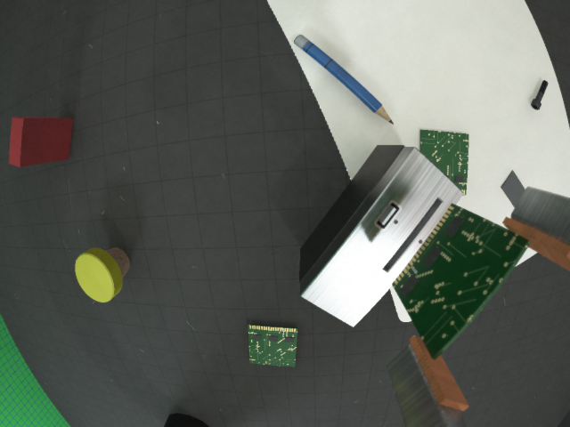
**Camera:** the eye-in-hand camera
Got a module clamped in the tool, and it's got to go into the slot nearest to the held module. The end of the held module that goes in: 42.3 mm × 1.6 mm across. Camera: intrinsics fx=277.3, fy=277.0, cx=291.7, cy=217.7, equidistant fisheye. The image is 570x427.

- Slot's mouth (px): (413, 236)
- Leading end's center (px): (423, 245)
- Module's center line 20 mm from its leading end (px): (444, 264)
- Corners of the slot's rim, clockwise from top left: (438, 198), (442, 202), (388, 272), (383, 268)
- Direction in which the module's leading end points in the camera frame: [0.05, -0.25, 0.97]
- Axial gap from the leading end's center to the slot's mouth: 20.9 mm
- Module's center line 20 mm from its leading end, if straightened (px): (444, 264)
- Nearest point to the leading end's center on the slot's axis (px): (431, 251)
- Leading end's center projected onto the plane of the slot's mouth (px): (406, 230)
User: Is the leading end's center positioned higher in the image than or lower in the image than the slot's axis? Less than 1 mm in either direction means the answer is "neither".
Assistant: Higher
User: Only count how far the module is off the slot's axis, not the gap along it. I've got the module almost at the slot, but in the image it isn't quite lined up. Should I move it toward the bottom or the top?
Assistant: bottom
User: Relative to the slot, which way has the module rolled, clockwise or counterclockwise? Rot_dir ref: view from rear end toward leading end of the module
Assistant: Counterclockwise
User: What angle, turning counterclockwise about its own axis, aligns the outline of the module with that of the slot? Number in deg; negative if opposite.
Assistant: -2
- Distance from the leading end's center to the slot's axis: 5.1 mm
